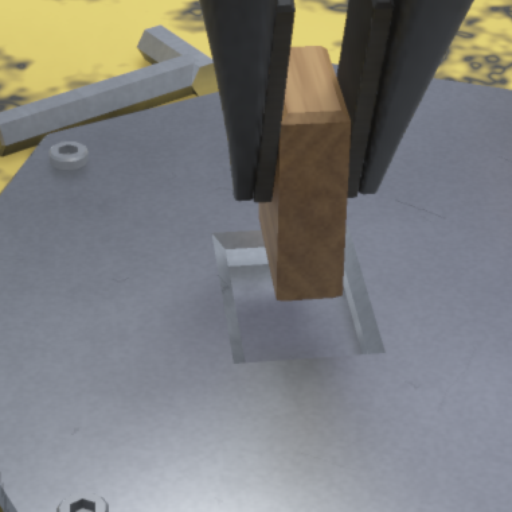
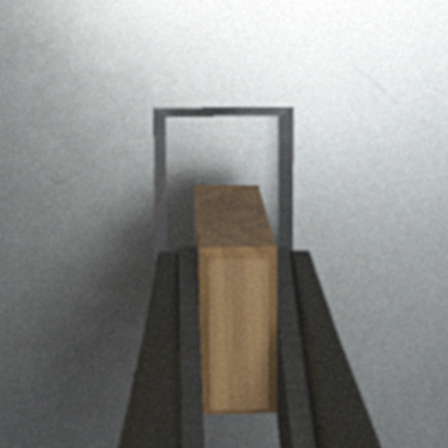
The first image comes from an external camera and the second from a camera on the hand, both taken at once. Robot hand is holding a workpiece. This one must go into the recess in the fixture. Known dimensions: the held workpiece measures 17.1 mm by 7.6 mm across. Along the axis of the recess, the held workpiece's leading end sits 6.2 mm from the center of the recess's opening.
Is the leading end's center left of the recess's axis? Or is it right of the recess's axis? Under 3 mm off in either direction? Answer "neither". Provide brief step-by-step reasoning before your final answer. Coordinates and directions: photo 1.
Leading end at (299, 261), recess at (294, 290)
Gap along the axis ≈ 6.2 mm
Pushed straight in, it lands at (297, 304)
Its miss has a component of 3.8 px right
Scale that way ≈ 8.3 px/mm
Offset = 3.8 / 8.3 = 0.5 mm
=> neither
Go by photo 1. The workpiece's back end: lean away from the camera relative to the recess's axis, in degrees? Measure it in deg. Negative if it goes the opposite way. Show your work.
If it were straight, the workpiece would be seen about 56° from end-on
It's seen about 56° from end-on
Its back end leans 56 - 56 = 0°
=> 0
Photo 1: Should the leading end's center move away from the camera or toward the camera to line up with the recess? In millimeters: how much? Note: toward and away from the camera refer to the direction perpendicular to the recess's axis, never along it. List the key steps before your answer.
Photo 1: leading end at (299, 261), recess at (294, 290)
Photo 2: leading end at (226, 252), recess at (223, 213)
Let g be the gap along the axis, d the offset away from photo 1's camera, and s the offset to the right in photo 1
s ≈ 0.5 mm
In photo 1 it looks 3.3 mm out along the axis: 0.82 g + 0.58 d = 3.3
In photo 2 it looks 4.6 mm out along the axis: 0.29 g - 0.91 d + 0.29 s = 4.6
Solving: g = 6.1 mm, d = -2.9 mm
=> away, 2.9 mm
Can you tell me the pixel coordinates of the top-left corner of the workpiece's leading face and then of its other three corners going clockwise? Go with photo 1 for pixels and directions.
(266, 227), (314, 225), (333, 298), (283, 301)
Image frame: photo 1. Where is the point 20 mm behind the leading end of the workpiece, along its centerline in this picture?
(303, 114)
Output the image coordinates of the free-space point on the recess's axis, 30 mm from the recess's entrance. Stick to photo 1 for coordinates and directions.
(301, 71)
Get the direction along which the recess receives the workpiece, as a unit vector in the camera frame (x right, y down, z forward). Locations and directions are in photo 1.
[-0.05, 0.87, 0.49]
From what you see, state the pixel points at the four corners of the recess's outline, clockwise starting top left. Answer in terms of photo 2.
(165, 119), (281, 119), (281, 304), (167, 305)
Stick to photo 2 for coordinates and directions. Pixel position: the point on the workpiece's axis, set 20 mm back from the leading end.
(236, 316)
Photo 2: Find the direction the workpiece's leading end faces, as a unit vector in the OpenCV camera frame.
[0.00, -0.08, 1.00]
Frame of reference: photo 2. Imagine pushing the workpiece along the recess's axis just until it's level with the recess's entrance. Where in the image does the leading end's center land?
(223, 236)
